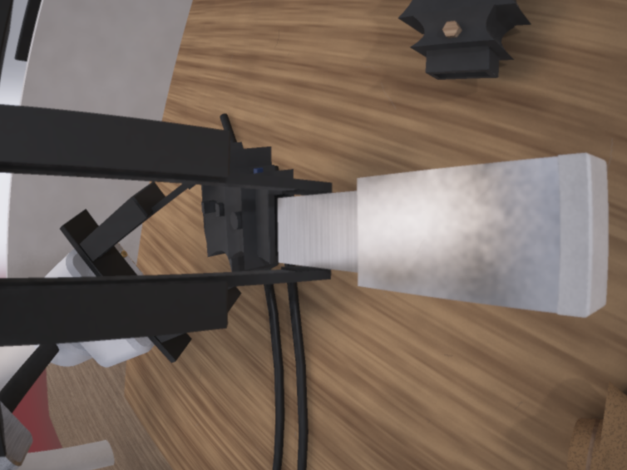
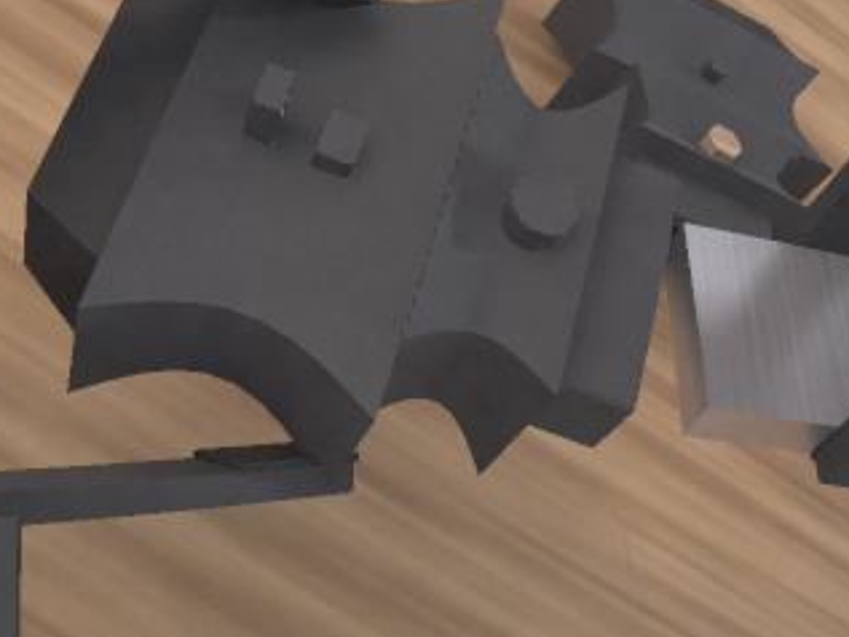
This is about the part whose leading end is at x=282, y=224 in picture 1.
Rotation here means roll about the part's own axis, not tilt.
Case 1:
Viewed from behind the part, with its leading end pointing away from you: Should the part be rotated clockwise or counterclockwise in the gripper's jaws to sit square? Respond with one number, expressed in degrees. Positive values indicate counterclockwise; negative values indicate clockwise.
-30
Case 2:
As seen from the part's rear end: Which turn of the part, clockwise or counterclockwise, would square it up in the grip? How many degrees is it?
clockwise, 30°
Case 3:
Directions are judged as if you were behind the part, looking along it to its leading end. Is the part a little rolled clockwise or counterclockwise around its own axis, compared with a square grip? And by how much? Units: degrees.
counterclockwise, 30°
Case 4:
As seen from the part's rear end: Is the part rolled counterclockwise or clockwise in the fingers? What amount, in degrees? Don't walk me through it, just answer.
counterclockwise, 30°
